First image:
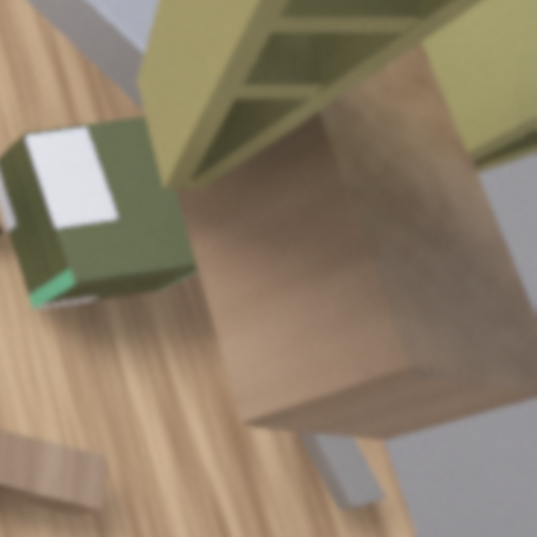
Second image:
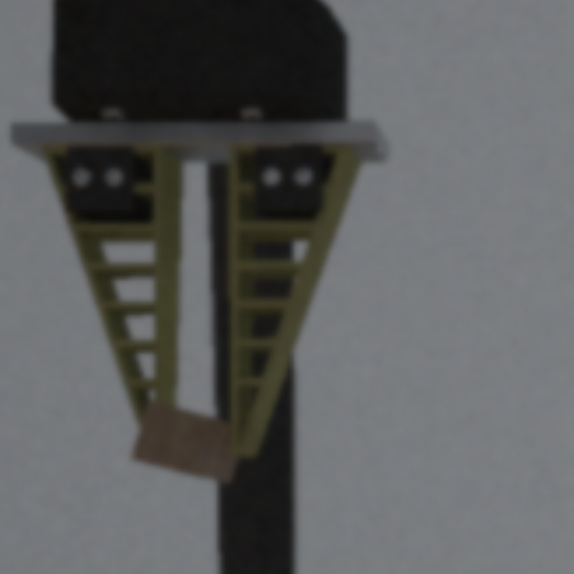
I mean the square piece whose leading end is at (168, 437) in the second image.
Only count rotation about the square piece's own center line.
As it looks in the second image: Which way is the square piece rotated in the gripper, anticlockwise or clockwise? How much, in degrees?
Clockwise, 16°

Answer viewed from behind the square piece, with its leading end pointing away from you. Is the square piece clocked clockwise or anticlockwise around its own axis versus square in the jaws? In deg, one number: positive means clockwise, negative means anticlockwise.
-16
